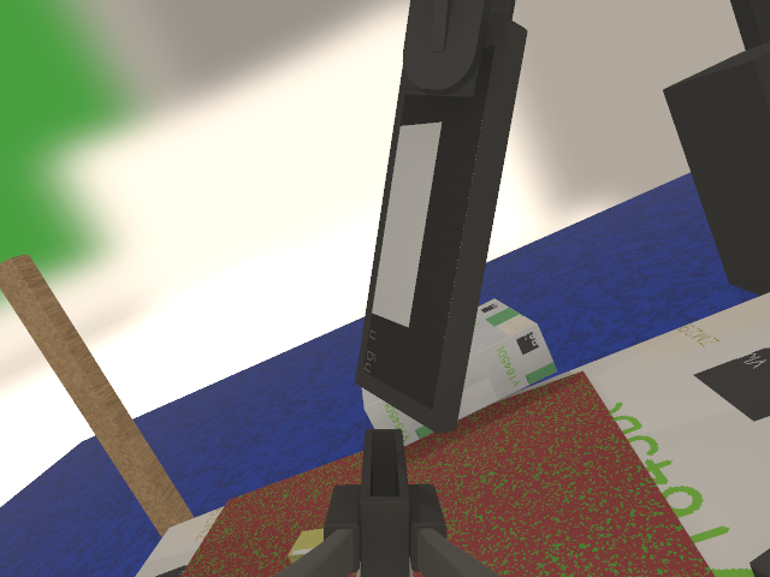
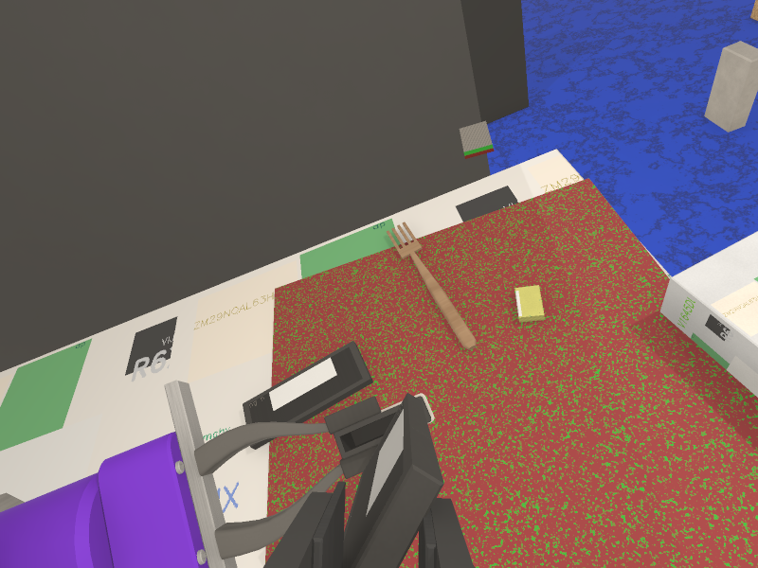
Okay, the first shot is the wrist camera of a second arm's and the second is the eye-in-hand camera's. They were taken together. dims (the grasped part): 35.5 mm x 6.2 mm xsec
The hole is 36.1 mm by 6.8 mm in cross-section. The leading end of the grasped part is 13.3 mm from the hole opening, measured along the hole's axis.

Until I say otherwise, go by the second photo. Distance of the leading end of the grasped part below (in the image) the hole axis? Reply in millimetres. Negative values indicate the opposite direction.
2.7
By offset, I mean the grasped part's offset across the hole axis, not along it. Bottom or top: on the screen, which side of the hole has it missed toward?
bottom
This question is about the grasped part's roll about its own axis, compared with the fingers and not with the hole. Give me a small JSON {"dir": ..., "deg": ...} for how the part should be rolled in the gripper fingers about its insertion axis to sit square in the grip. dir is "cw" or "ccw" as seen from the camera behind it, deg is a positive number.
{"dir": "ccw", "deg": 28}
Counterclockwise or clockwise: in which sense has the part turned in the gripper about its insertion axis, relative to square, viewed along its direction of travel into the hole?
Clockwise
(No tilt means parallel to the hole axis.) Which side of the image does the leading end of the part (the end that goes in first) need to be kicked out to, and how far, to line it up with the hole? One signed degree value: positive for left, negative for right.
-3°
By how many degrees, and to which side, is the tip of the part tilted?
3° to the left
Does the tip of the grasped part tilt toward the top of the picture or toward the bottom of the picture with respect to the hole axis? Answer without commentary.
up
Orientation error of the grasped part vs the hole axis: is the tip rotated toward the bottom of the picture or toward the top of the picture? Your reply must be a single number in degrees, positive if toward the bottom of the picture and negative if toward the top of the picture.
-8
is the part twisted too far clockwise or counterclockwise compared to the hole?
counterclockwise
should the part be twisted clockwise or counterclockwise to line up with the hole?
clockwise
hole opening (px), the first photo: x=384, y=459
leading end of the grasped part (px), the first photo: x=400, y=405
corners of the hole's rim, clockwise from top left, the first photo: x=372, y=431, x=395, y=431, x=399, y=496, x=369, y=496
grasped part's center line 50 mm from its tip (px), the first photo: x=431, y=219
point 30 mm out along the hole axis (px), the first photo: x=383, y=348
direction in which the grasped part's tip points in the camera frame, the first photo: [-0.15, 0.98, 0.13]
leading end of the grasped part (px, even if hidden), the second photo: x=391, y=436
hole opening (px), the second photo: x=381, y=427
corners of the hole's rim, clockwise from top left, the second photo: x=339, y=436, x=418, y=402, x=424, y=418, x=345, y=452
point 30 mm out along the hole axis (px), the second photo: x=372, y=432
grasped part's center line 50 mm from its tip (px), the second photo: x=386, y=480
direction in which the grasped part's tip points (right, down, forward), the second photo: [0.06, 0.13, 0.99]
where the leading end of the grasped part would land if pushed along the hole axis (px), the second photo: x=394, y=434
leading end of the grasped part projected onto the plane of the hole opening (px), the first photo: x=400, y=452
